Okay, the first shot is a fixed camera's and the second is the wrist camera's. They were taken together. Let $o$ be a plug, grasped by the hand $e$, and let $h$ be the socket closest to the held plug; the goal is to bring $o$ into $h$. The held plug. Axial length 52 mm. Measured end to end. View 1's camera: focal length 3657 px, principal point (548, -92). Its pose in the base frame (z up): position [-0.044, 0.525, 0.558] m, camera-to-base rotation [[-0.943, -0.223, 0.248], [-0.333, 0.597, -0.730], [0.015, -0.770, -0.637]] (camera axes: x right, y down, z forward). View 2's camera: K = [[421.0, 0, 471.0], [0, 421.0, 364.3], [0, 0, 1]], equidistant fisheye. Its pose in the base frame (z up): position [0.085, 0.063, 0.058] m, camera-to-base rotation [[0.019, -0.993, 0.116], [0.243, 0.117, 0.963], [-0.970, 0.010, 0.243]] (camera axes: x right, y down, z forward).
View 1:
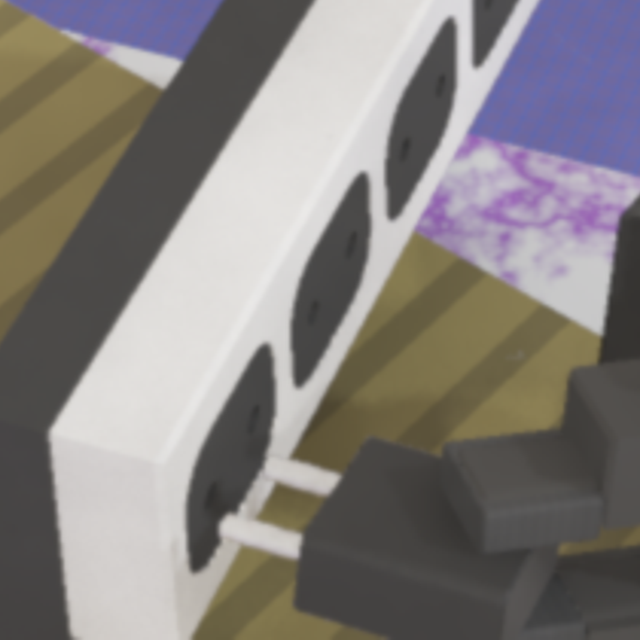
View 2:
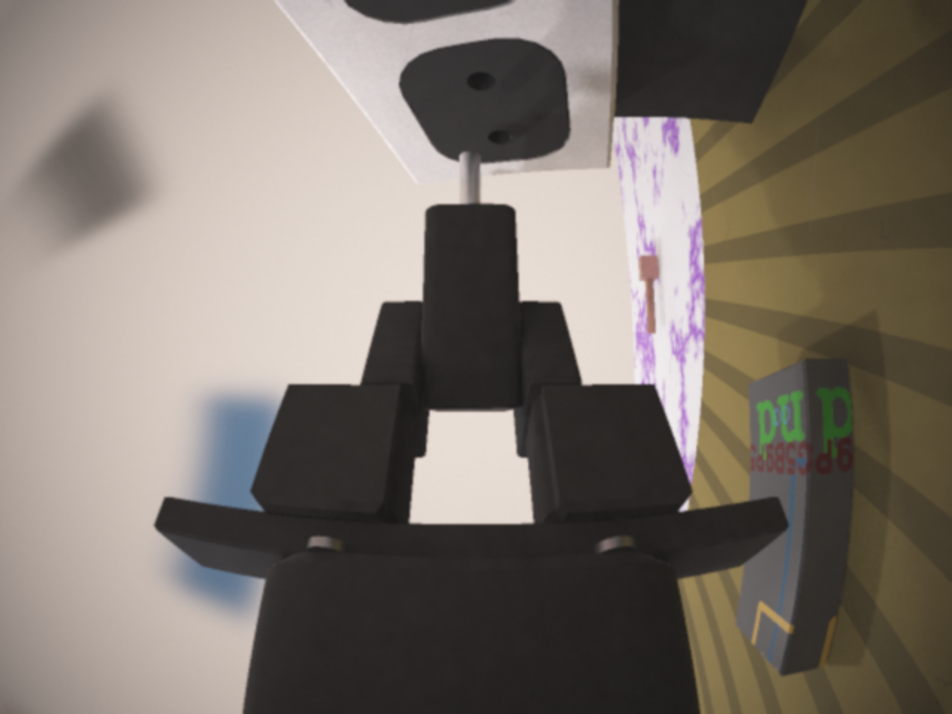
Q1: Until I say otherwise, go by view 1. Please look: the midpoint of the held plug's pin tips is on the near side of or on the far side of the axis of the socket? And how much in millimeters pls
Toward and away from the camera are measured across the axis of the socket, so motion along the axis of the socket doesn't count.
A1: 14.3 mm to the near side
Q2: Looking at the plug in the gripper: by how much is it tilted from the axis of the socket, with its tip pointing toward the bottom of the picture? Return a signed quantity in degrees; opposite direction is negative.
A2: -0.7
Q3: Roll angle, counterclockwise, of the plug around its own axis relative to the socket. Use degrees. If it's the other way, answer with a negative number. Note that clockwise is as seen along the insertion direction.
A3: -14.1
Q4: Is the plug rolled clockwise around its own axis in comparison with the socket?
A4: yes
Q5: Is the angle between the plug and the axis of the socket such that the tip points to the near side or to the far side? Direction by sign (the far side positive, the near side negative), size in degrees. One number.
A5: -1.5
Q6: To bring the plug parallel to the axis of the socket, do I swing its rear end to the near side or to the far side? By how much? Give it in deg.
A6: 1.5° to the near side
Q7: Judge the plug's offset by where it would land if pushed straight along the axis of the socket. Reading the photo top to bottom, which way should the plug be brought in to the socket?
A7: Toward the top
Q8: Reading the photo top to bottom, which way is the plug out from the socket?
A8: Toward the bottom
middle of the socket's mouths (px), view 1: (232, 457)
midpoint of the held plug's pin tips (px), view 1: (244, 495)
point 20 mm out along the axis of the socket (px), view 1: (337, 487)
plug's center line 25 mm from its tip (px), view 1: (381, 535)
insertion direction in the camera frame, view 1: [-0.94, -0.22, 0.25]
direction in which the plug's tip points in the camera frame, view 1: [-0.94, -0.24, 0.23]
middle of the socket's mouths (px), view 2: (491, 111)
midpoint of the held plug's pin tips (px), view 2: (470, 178)
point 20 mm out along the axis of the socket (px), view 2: (491, 189)
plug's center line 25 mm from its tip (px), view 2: (470, 279)
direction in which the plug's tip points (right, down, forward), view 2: [-0.01, -0.99, 0.13]
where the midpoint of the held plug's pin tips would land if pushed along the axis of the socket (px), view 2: (470, 150)
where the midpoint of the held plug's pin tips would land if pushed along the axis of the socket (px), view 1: (199, 482)
